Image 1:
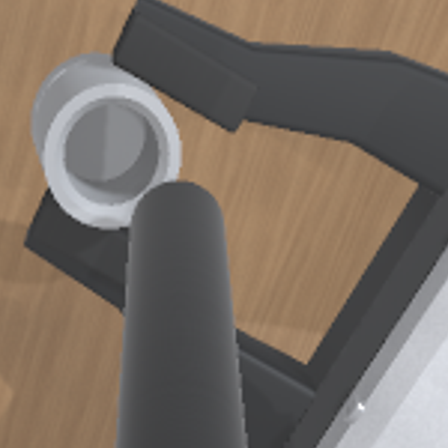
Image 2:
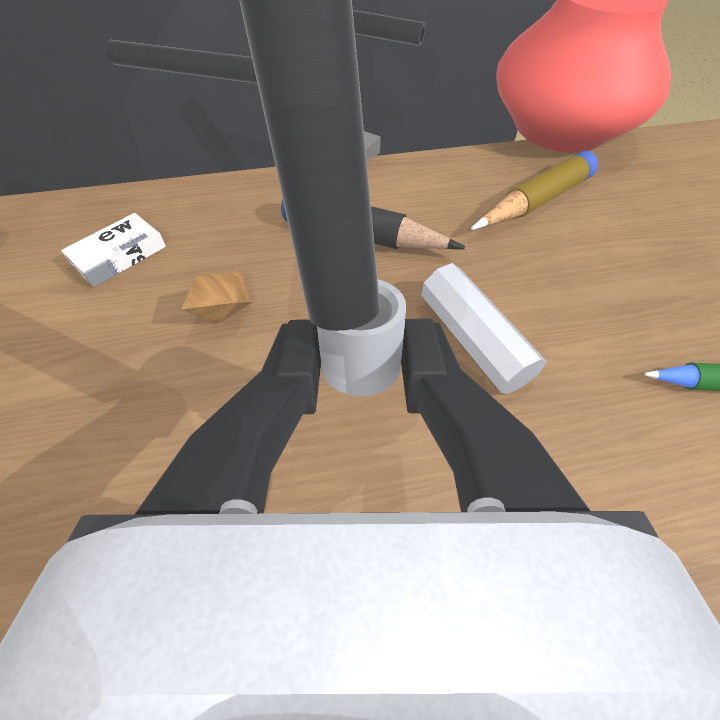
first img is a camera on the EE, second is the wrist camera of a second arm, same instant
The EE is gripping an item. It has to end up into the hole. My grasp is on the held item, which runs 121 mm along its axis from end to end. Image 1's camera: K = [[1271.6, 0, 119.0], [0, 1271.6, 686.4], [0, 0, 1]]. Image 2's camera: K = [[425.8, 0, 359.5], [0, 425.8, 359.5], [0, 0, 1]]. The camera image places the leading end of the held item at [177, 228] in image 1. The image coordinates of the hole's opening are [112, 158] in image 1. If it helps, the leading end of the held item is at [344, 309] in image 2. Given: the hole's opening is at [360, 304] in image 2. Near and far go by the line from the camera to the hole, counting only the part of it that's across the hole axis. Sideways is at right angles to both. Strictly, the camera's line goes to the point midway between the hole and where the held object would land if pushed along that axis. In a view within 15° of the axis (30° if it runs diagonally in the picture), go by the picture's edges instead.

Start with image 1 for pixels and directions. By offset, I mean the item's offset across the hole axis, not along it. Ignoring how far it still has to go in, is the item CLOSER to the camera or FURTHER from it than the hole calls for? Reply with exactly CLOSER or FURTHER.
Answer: FURTHER
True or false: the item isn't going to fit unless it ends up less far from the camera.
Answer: True
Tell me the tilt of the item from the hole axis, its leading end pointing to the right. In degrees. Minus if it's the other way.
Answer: 9.4
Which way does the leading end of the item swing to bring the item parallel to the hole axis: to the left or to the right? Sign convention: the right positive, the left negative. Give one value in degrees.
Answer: -9.4
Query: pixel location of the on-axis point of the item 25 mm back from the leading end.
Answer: [178, 288]
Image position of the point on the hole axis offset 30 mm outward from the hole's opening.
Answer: [142, 217]
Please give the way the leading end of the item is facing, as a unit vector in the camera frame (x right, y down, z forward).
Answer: [0.03, -0.63, 0.78]
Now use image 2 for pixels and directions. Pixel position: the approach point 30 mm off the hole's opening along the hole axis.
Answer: [359, 184]
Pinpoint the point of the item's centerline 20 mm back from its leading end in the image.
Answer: [329, 216]
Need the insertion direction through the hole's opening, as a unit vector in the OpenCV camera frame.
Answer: [0.01, 0.68, 0.73]
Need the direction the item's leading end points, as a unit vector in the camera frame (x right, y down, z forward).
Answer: [0.11, 0.77, 0.62]
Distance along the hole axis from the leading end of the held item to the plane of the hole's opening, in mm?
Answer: 8.8 mm
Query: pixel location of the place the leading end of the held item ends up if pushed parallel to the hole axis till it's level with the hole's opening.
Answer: [345, 339]
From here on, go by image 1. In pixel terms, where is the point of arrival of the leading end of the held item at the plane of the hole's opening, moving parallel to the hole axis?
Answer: [167, 211]
